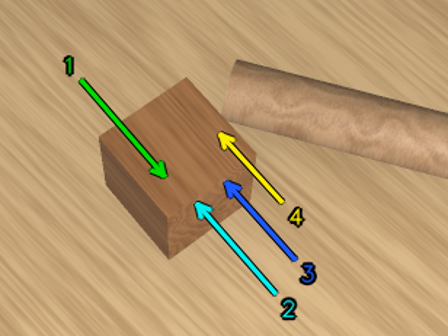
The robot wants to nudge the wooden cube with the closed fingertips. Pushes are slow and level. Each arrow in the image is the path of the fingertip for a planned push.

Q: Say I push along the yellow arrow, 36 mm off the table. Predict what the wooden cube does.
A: It slides, and turns counterclockwise by about 30° (seen from above).
